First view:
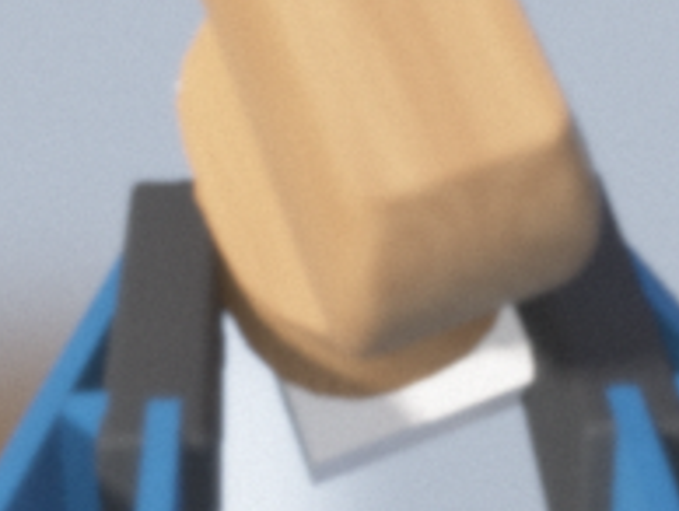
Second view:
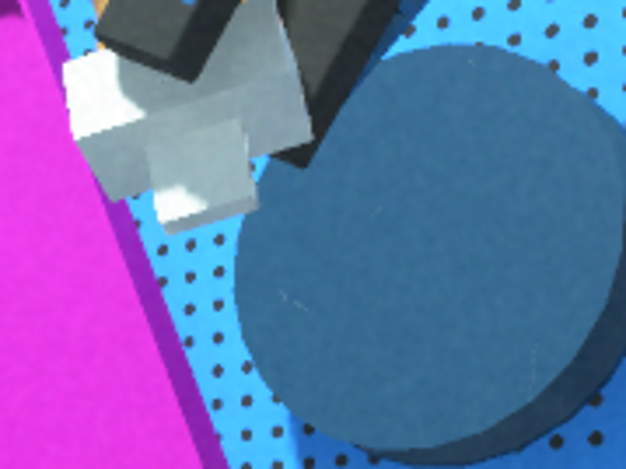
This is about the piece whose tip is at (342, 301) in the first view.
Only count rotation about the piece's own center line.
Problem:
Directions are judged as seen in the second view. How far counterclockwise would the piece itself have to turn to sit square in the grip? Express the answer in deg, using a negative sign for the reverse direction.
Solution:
19
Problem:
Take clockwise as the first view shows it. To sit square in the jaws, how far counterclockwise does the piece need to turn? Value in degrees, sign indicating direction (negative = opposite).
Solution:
-19
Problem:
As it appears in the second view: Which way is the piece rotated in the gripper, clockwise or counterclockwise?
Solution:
clockwise
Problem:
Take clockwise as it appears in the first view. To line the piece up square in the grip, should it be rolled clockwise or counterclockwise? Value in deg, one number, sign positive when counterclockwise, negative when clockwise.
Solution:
-19
